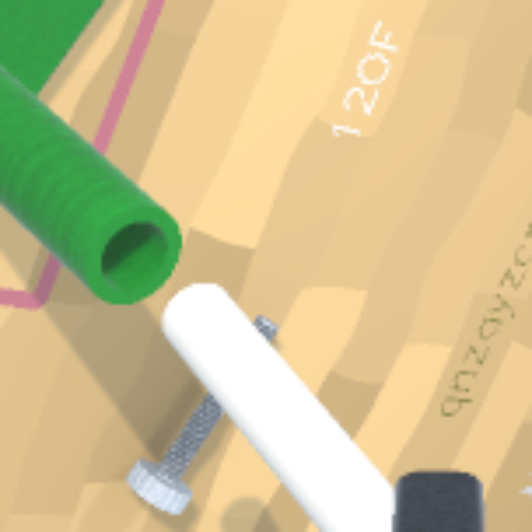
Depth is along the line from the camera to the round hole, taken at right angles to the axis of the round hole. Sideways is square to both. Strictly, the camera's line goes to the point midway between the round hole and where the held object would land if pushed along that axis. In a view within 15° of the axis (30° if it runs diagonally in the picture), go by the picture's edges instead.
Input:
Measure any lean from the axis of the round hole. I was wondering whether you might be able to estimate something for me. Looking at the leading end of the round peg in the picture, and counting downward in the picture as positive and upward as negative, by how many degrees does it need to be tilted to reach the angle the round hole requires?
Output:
+5°
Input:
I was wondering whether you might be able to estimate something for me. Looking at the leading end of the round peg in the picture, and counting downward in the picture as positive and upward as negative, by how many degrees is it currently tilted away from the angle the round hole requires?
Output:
-5°
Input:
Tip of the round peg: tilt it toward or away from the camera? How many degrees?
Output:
Toward, 4°
